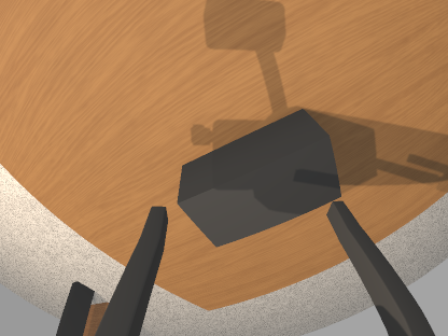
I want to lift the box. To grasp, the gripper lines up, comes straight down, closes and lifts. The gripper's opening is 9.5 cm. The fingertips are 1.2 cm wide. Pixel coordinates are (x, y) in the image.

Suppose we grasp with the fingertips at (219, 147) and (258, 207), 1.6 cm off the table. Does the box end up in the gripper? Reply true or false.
true
